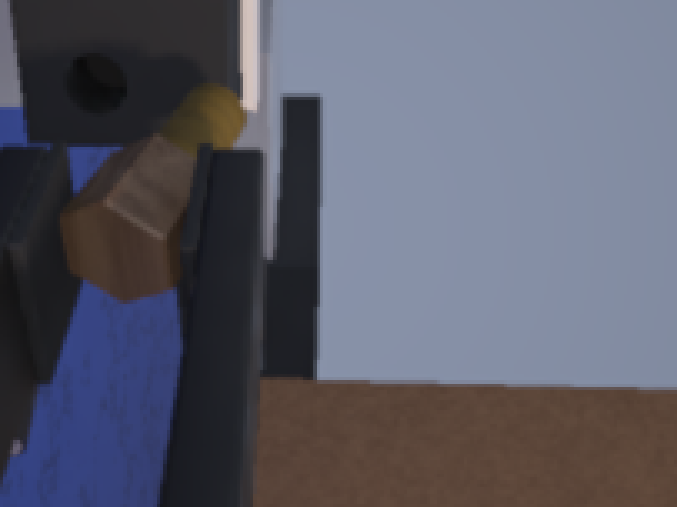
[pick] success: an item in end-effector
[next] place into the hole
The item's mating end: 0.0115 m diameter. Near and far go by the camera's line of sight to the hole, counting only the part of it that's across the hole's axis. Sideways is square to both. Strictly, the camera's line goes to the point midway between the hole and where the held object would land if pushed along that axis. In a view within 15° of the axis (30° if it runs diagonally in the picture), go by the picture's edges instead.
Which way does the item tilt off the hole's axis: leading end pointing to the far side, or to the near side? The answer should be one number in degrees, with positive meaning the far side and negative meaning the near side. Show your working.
If it were straight, the item would be seen about 20° from end-on
It's seen about 37° from end-on
Its tail end leans 37 - 20 = 17° to the far side, so its leading end points to the near side
Answer: -17
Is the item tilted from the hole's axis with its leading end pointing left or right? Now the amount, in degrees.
8 deg right
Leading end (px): x=215, y=113
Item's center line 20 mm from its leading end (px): x=170, y=176
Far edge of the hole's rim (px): x=83, y=110
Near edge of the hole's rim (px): x=108, y=57
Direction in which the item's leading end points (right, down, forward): [0.29, -0.59, 0.75]
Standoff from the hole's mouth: 14.0 mm
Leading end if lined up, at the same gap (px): x=78, y=108
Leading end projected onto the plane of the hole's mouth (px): x=223, y=88
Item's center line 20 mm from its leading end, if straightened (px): x=202, y=155
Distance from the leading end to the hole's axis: 24.0 mm
